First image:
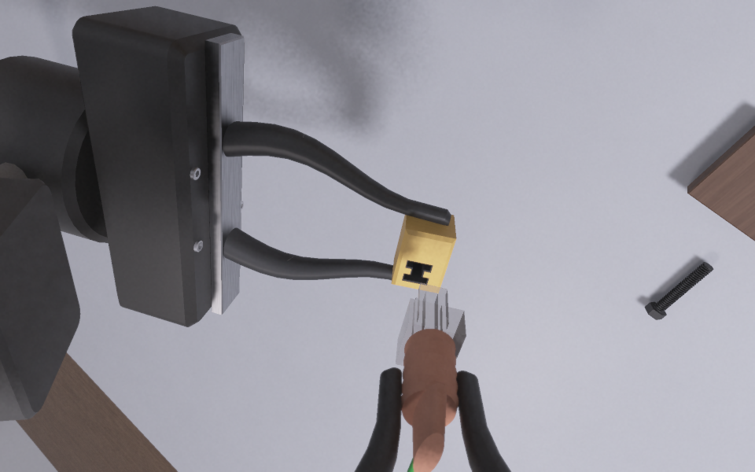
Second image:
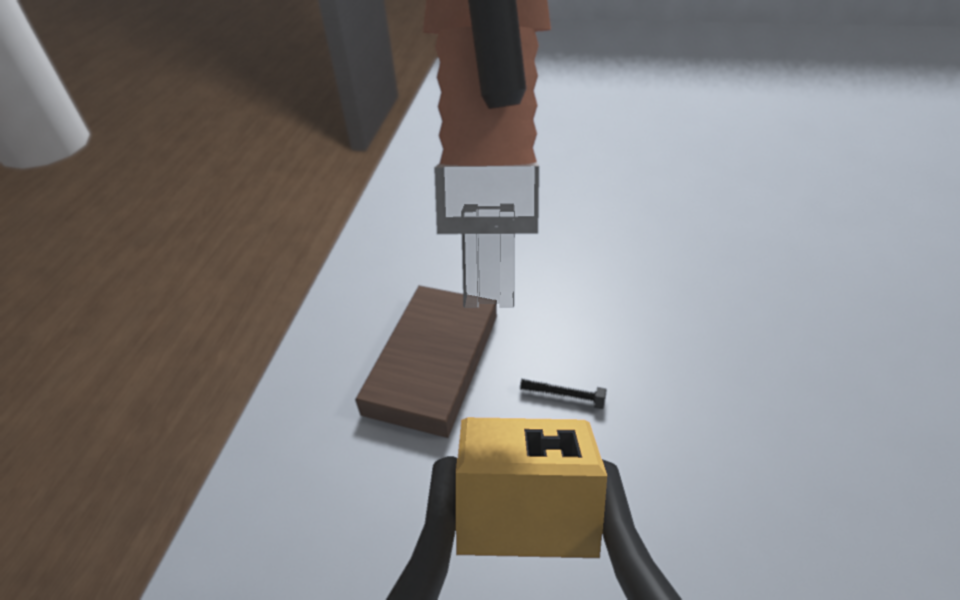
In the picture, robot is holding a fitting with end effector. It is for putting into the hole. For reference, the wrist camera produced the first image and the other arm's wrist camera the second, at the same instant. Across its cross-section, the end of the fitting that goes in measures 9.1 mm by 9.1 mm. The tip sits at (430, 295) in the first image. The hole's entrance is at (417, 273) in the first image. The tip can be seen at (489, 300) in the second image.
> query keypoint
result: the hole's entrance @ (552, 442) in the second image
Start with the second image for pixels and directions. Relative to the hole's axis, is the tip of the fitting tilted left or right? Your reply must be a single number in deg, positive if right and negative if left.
1
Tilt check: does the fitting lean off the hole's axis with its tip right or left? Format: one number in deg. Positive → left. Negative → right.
-1
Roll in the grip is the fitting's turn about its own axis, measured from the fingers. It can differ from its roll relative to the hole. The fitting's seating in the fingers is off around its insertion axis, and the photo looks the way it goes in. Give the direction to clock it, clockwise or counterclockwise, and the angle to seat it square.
counterclockwise, 12°
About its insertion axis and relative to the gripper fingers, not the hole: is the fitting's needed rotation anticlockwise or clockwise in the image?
anticlockwise
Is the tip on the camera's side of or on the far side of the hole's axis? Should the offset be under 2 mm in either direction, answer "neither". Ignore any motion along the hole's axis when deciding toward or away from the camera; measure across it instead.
neither
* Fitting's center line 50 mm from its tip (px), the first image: (428, 426)
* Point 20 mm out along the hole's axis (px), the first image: (416, 306)
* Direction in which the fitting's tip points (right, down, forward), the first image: [0.11, -0.51, 0.85]
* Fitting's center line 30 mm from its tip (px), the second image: (487, 132)
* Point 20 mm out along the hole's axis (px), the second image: (557, 347)
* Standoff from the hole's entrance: 28.2 mm
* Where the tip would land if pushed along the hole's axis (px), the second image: (487, 435)
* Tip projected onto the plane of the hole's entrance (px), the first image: (429, 248)
